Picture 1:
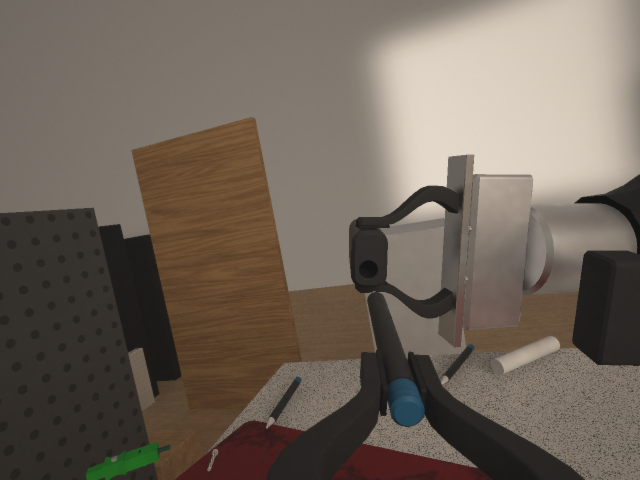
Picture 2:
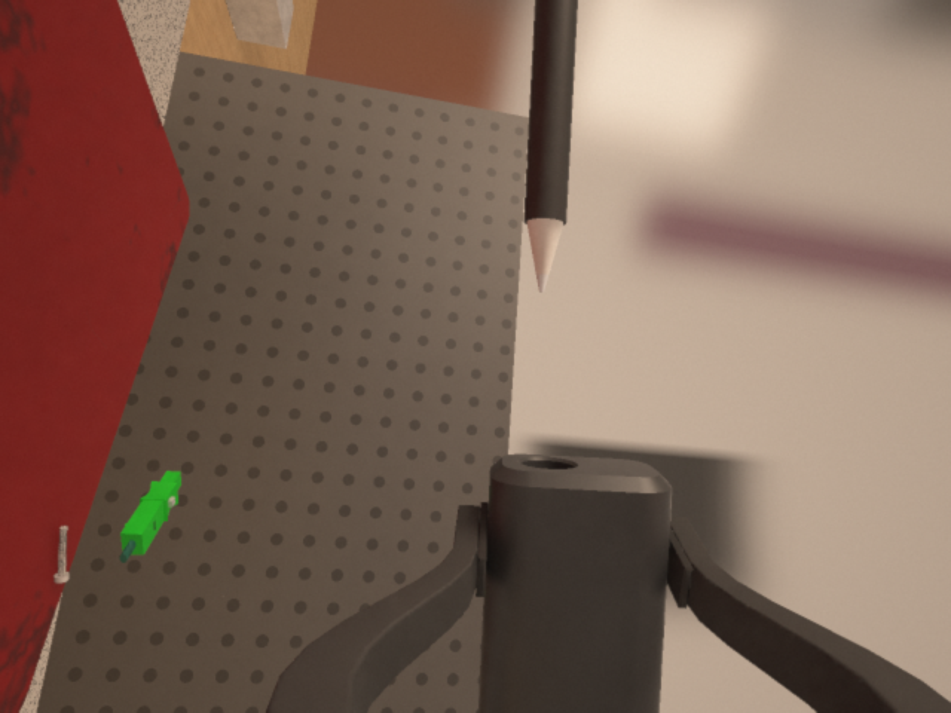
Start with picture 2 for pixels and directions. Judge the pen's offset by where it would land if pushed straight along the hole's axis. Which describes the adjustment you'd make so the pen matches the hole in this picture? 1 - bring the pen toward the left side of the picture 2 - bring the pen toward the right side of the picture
2

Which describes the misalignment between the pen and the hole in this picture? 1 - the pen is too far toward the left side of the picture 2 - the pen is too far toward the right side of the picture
1

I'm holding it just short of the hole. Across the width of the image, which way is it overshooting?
To the left.
